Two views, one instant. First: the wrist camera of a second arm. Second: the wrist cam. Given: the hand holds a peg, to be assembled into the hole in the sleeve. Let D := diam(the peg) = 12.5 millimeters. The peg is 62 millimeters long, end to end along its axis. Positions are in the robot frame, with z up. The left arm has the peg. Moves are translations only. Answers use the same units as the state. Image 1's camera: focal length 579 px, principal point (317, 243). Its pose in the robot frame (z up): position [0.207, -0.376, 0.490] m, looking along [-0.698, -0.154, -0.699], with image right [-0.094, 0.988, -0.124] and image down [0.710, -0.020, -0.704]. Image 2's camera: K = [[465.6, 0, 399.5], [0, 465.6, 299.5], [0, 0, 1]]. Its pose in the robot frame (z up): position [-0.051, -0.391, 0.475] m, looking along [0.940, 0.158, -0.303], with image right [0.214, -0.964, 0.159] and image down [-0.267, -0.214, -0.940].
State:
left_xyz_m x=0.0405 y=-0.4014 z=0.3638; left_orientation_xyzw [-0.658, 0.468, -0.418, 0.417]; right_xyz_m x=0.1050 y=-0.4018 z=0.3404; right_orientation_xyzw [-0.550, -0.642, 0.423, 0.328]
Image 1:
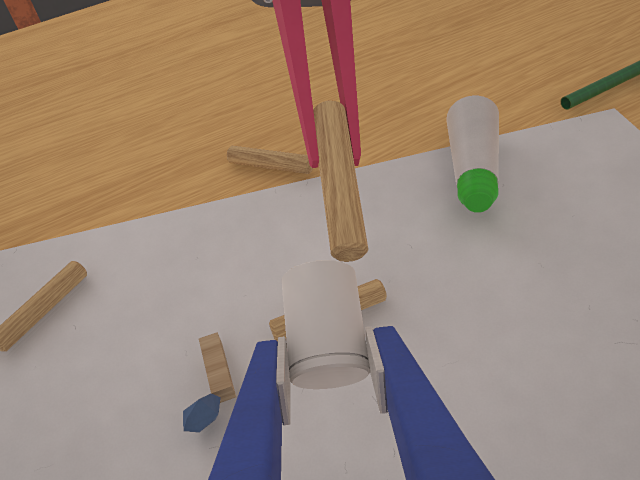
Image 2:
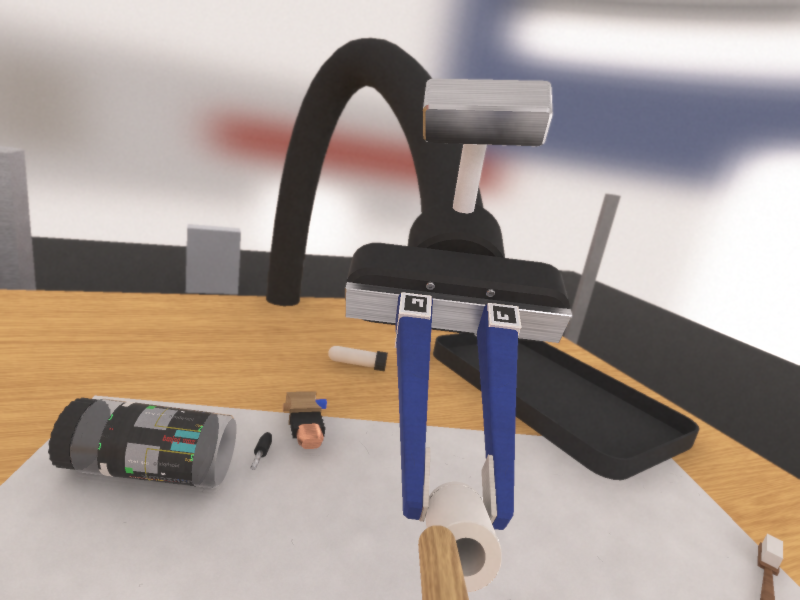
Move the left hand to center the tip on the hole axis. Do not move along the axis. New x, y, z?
x=0.0409 y=-0.4129 z=0.3587
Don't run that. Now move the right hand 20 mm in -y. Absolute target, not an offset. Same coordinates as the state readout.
x=0.1050 y=-0.4218 z=0.3404
